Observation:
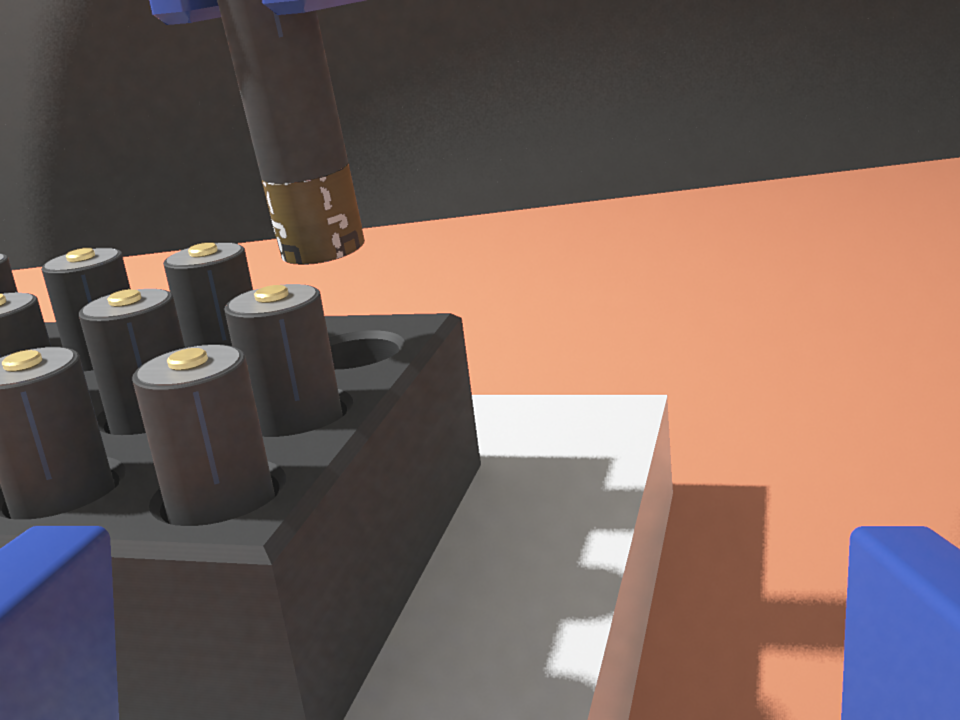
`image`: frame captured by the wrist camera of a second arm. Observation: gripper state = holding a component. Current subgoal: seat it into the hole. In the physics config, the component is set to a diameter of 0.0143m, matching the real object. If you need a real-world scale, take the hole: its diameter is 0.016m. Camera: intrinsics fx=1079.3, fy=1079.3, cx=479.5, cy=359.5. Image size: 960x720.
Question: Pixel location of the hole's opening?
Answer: (353, 349)
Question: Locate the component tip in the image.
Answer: (323, 250)
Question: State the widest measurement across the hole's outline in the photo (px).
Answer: 91
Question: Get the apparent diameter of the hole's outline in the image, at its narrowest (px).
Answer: 31
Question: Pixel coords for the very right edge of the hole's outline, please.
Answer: (397, 341)
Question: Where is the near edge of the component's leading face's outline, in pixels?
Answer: (325, 263)
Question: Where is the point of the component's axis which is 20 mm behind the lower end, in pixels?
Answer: (296, 133)
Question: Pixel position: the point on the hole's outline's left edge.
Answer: (307, 357)
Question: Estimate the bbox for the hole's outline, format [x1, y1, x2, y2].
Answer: [307, 332, 398, 367]
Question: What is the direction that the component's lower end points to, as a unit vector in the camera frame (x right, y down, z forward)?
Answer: [0.15, 0.89, 0.42]
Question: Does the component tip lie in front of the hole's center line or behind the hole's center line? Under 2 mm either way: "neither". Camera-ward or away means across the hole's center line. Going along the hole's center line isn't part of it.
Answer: neither
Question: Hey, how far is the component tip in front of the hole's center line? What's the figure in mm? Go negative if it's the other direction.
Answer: 0.8
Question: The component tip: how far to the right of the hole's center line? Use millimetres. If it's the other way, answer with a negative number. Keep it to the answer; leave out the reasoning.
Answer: -2.1
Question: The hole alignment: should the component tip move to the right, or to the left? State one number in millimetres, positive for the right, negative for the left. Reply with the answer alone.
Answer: 2.1
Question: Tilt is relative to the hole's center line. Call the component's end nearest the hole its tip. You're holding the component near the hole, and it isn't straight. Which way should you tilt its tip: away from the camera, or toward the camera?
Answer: toward
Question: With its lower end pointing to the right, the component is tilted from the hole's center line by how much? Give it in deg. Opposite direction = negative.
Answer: 2.7
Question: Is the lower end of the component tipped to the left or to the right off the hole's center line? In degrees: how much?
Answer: 2.7° right
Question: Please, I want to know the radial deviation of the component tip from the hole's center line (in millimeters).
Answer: 2.2
